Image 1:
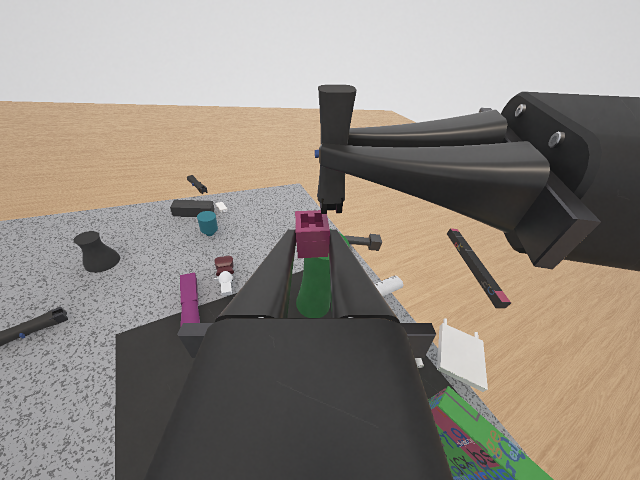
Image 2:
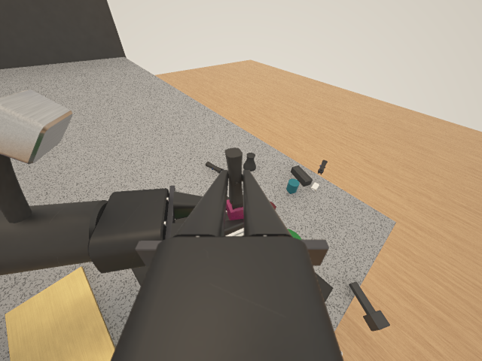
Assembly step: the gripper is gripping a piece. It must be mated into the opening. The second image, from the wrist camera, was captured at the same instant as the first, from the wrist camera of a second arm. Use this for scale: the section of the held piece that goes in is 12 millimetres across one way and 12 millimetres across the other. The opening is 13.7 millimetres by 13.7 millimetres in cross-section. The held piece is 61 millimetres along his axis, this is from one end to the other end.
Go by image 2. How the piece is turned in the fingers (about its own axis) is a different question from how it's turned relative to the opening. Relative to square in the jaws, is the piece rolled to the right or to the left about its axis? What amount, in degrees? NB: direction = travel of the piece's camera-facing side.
Right, 19 degrees
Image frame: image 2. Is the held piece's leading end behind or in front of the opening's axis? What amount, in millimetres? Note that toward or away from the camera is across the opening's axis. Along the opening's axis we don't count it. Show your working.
Image 2: tip at [236, 203], opening at [236, 203]
Image 1: tip at [330, 207], opening at [311, 220]
Let g be the gap along the axis, d the offset away from image 2's camera, and s the offset to the right in image 2
s ≈ -0.3 mm
In image 2 it looks 0.0 mm out along the axis: 0.7 g + 0.72 d = 0.0
In image 1 it looks 11.0 mm across the axis (right is positive): -0.98 d + 0.22 s = 11.0
Solving: g = 11.6 mm, d = -11.3 mm
Answer: In front, 11.3 mm
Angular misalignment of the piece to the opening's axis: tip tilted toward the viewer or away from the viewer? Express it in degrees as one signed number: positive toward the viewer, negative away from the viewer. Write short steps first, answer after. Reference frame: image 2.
If it were straight, the piece would be seen about 44° from end-on
It's seen about 44° from end-on
Its rear end leans 44 - 44 = 0°
Answer: 0
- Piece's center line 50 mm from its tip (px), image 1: [335, 115]
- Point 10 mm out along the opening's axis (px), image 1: [311, 207]
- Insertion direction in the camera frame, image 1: [-0.01, 0.72, 0.70]
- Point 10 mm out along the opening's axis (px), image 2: [236, 197]
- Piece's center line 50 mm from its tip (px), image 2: [234, 163]
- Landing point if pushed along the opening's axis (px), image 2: [237, 211]
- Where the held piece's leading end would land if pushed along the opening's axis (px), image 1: [329, 222]
